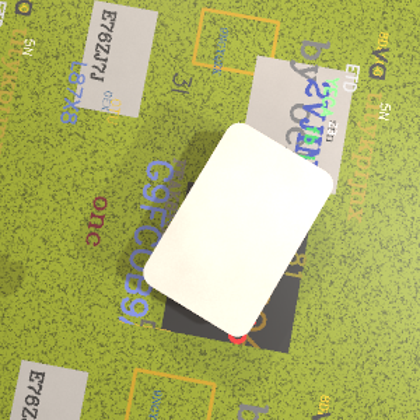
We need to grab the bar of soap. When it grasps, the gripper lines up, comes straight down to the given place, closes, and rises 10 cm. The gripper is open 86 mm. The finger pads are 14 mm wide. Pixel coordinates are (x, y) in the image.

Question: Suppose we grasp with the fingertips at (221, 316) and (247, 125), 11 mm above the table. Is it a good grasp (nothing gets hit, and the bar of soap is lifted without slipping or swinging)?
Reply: No.
